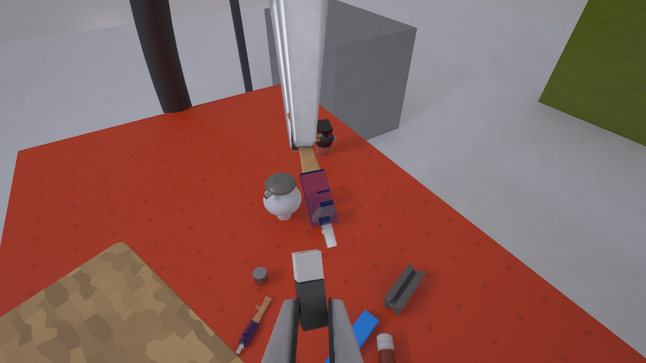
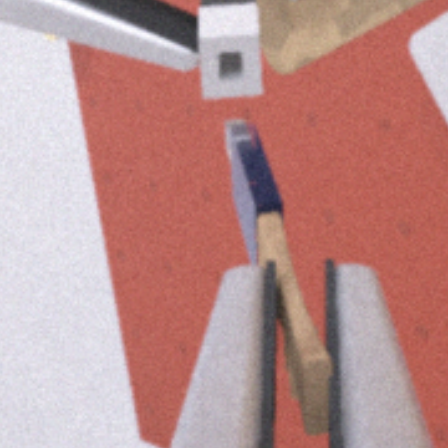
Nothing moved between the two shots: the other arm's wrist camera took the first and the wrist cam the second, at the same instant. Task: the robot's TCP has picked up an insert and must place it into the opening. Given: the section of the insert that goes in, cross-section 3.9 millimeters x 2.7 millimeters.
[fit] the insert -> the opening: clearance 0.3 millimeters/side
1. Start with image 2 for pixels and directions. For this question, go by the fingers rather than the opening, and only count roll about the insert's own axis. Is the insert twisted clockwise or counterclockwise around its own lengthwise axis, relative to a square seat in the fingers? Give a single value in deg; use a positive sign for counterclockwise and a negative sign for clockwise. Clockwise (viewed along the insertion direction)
1.0
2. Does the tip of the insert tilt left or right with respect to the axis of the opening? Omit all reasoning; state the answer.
Left
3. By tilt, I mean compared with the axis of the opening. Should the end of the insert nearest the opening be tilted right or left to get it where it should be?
right
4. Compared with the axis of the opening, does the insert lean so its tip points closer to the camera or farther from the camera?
Farther
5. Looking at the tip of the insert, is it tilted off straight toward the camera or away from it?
Away
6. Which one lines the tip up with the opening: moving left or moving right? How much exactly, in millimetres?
Left, 0.4 mm
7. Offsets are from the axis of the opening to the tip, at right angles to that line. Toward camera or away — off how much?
9.9 mm away from the camera.
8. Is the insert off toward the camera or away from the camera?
away from the camera
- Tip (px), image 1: (331, 246)
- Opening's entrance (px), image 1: (306, 251)
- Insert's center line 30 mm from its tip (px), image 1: (311, 172)
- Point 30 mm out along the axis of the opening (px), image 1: (297, 171)
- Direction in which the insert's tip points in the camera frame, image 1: [0.26, 0.94, -0.21]
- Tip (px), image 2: (234, 132)
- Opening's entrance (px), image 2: (230, 66)
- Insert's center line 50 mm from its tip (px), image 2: (305, 355)
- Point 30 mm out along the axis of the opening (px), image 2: (233, 198)
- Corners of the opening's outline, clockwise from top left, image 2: (217, 53), (241, 51), (243, 80), (219, 81)
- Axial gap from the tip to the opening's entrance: 0.5 mm
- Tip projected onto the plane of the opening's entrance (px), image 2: (234, 130)
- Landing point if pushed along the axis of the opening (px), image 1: (331, 248)
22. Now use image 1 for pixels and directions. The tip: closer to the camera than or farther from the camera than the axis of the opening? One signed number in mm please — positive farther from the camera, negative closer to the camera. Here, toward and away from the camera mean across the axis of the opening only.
2.2
